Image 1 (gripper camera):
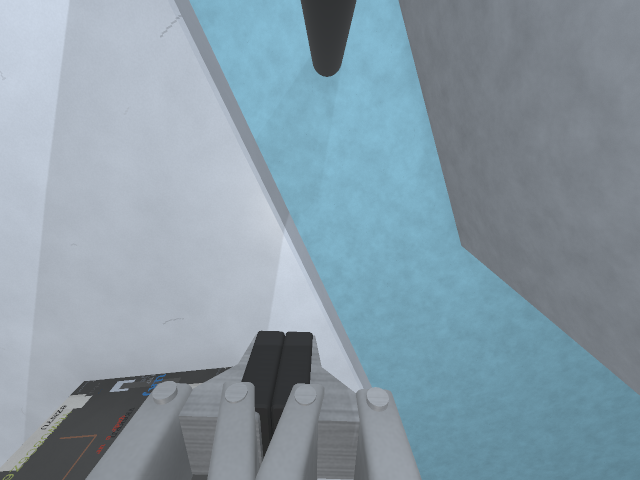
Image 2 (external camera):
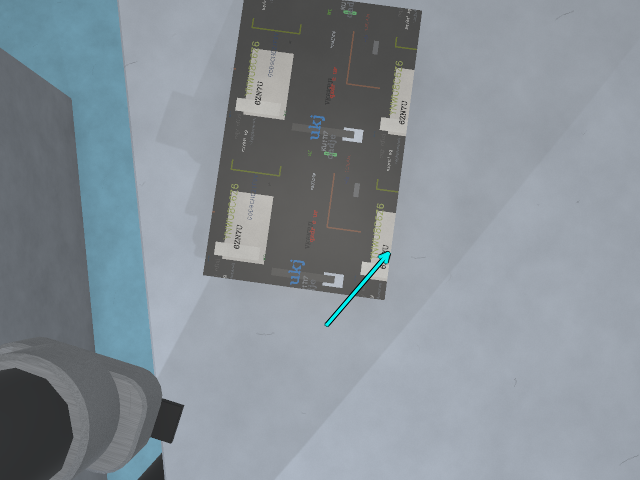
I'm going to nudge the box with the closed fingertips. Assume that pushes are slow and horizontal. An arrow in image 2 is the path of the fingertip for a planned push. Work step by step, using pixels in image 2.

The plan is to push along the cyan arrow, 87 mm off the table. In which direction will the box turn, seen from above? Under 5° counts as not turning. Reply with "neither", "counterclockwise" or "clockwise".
Center of mass: (314, 155)
Path: (326, 324) to (388, 253)
Looking along the push, its line passes 87 mm right of the center of mass.
Pushing on the right turns it counterclockwise.
Answer: counterclockwise
